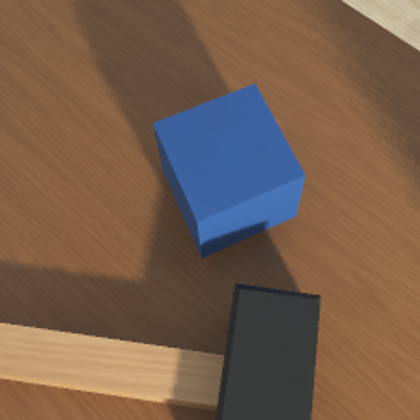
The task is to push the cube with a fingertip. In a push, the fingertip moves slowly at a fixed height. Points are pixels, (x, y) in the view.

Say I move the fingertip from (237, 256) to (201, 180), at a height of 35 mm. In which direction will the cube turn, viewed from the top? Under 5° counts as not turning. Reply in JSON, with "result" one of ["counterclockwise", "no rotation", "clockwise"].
{"result": "clockwise"}
